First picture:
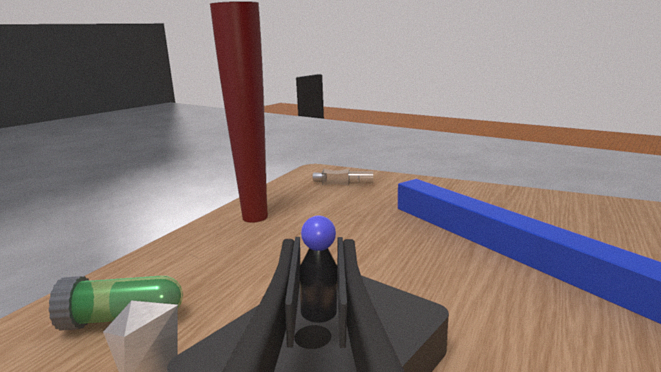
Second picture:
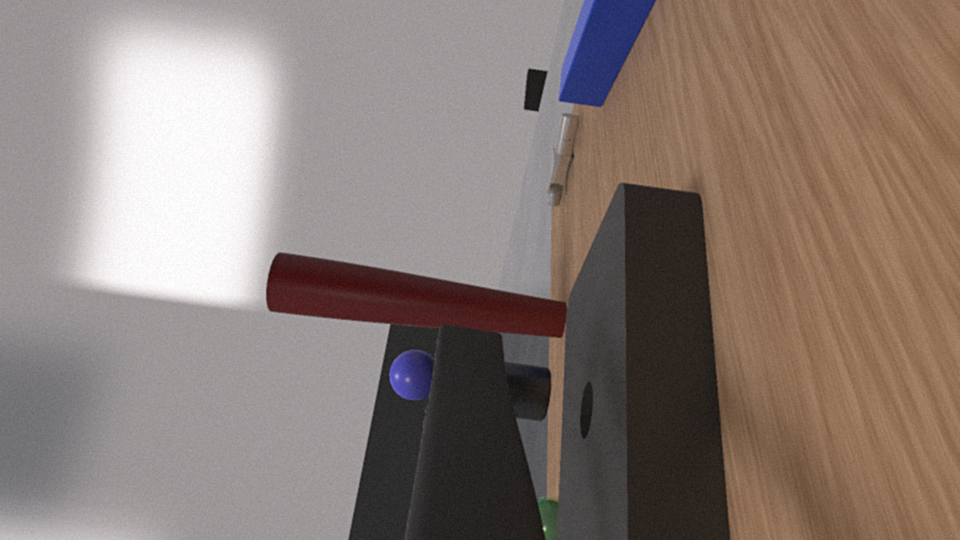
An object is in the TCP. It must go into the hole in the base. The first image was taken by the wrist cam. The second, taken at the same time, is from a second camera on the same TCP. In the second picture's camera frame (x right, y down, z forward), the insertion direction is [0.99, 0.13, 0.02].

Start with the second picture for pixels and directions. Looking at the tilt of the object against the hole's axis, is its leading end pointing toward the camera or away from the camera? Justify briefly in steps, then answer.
If it were straight, the object would be seen about 82° from end-on
It's seen about 79° from end-on
Its rear end leans 82 - 79 = 3° toward the camera, so its leading end points away from the camera
So: away
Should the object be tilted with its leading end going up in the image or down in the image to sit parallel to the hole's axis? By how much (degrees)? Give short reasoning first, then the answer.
Leading end at (545, 394)
30 mm back along its center line: (426, 376)
If it were straight, that would be at (425, 379)
The difference has a component of 2.5 px up in the image
At about 4.12 px/mm, that's 2.5 / 4.12 = 0.6 mm
Its rear end leans asin(0.6 / 30) = 1° that way, so its leading end points down in the image
So: 1° up
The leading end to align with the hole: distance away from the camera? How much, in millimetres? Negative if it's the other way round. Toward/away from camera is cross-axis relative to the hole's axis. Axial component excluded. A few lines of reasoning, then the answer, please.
The second picture: leading end at (545, 394), hole at (586, 409)
The first picture: leading end at (318, 312), hole at (312, 336)
Let g be the gap along the axis, d the offset away from the second picture's camera, and s the offset downward in the second picture
s ≈ -2.4 mm
In the second picture it looks 10.3 mm out along the axis: 0.98 g + 0.21 d = 10.3
In the first picture it looks 2.7 mm across the axis (right is positive): -0.45 d - 0.89 s = 2.7
Solving: g = 10.8 mm, d = -1.3 mm
So: 1.3
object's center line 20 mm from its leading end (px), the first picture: (318, 265)
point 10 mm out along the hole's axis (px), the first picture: (311, 314)
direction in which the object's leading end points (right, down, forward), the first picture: [-0.01, 0.94, 0.35]
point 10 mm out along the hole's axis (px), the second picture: (546, 404)
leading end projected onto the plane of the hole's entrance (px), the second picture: (588, 400)
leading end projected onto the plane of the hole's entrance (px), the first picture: (319, 336)
